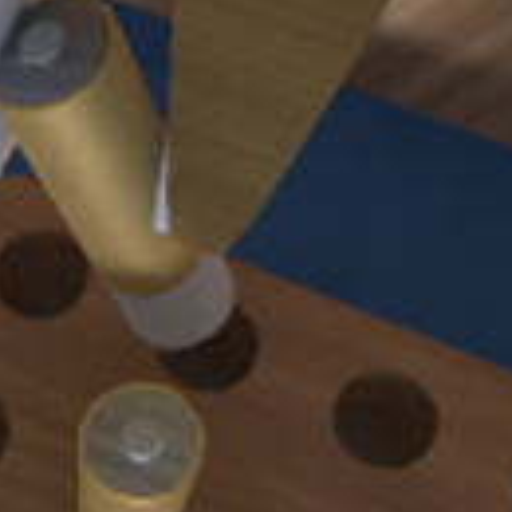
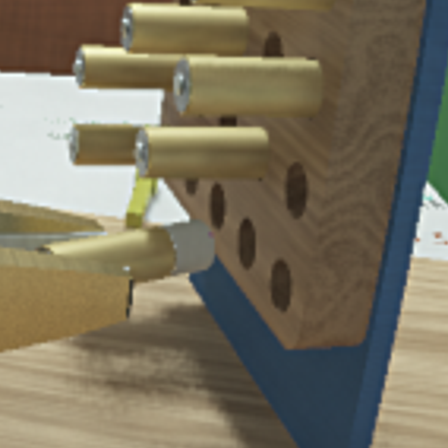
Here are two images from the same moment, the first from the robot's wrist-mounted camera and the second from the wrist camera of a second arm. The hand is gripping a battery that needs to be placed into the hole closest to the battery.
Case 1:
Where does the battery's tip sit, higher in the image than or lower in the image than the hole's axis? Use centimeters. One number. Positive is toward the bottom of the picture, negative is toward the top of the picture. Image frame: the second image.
0.0
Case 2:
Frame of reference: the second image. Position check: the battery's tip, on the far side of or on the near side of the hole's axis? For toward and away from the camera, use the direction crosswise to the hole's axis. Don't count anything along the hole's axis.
near side
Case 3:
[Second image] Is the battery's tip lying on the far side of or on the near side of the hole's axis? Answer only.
near side
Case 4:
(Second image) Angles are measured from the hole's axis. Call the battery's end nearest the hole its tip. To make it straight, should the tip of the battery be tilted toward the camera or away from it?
The tip should be tilted 20° toward the camera.
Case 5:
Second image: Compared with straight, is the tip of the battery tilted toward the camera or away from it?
The tip is tilted 20° away from the camera.
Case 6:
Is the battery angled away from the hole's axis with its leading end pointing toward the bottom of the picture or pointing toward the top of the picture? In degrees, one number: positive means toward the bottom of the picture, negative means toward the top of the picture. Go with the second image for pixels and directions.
-8
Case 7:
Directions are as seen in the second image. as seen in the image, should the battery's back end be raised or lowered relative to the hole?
it should be raised.
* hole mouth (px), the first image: (207, 344)
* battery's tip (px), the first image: (181, 301)
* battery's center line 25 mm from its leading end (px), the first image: (124, 194)
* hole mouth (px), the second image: (246, 243)
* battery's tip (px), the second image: (199, 244)
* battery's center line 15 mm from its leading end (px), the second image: (156, 252)
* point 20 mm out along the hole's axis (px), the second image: (179, 245)
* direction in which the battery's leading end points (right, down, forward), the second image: [0.80, -0.08, 0.59]
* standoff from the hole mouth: 1.6 cm
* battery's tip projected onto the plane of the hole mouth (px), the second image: (253, 243)
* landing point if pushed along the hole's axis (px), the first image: (172, 344)
